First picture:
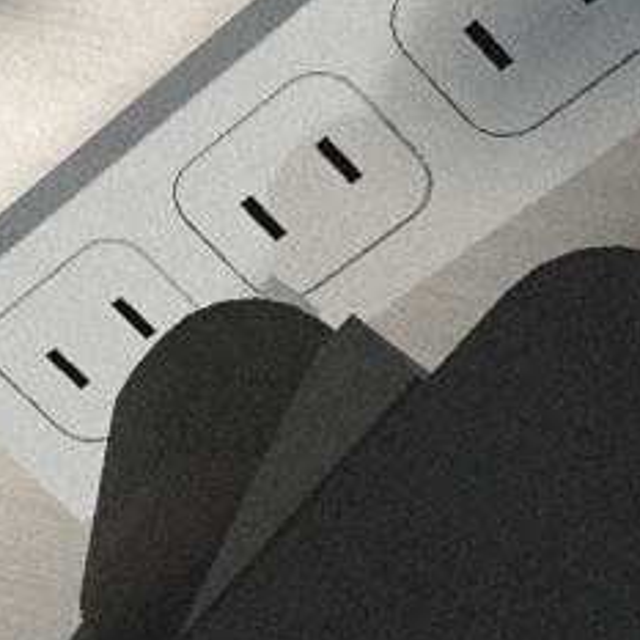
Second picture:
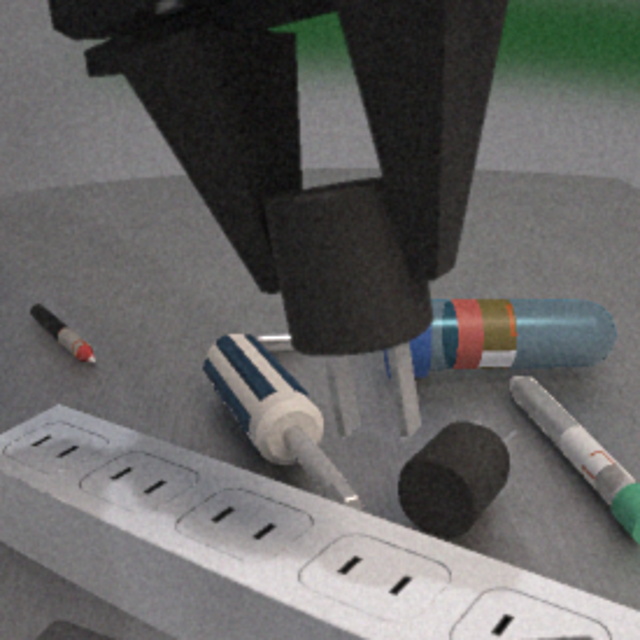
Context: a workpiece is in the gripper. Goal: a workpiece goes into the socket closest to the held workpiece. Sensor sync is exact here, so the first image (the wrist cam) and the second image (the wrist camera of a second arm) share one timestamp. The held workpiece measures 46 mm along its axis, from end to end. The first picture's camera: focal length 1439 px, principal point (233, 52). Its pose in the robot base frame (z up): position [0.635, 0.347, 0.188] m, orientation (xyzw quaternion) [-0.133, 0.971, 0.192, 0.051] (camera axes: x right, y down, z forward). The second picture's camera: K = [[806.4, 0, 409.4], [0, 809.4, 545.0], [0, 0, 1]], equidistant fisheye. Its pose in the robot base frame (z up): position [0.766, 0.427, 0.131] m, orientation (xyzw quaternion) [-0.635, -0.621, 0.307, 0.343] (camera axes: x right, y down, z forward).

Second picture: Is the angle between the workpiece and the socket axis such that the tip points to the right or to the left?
Right
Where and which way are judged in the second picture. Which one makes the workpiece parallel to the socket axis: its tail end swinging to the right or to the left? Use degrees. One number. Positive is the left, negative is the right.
-10
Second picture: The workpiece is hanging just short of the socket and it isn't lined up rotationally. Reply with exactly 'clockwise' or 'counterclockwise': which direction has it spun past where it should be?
counterclockwise
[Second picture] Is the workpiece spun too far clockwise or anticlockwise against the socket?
anticlockwise
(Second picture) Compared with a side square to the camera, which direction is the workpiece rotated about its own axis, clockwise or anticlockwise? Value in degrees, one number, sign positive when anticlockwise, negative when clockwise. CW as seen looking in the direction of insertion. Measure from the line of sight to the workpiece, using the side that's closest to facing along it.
-28
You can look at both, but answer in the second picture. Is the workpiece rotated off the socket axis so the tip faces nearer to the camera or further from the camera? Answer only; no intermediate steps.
Nearer
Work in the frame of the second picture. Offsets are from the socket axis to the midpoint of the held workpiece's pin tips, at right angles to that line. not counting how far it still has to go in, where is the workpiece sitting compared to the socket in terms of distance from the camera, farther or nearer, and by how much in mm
nearer, 1.3 mm
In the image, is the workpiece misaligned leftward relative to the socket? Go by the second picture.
No
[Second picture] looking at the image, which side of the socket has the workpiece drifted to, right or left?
right
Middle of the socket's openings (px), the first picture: (300, 189)
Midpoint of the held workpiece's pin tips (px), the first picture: (251, 340)
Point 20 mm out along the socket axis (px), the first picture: (281, 270)
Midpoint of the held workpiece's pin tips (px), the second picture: (380, 433)
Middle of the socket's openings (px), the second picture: (374, 575)
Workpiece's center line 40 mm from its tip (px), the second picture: (344, 219)
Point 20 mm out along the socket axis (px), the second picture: (375, 493)
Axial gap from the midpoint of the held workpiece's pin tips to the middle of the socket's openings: 34.1 mm
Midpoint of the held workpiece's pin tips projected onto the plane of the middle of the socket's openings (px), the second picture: (377, 578)
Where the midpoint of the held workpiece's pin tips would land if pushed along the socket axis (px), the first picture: (289, 191)
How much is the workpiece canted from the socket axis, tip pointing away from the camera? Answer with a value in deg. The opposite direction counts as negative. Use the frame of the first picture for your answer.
10
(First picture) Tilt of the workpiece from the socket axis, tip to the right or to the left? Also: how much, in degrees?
Left, 7°
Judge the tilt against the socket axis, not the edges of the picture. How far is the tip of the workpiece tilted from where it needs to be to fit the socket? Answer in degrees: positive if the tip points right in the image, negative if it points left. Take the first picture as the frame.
-7°
